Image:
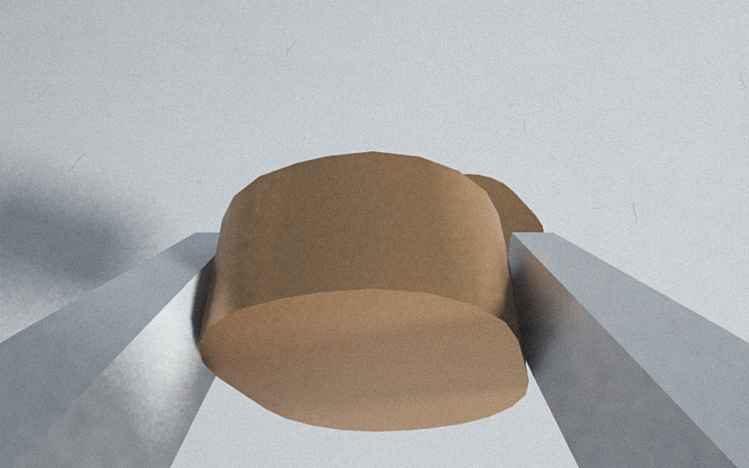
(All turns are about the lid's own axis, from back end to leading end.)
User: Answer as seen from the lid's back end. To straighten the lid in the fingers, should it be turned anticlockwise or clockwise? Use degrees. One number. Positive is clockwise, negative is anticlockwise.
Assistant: 18
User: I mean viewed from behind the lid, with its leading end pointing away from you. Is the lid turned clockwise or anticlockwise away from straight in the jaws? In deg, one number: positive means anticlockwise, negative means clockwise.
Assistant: 18
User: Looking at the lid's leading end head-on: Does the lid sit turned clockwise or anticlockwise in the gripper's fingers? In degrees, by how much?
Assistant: 18 degrees clockwise
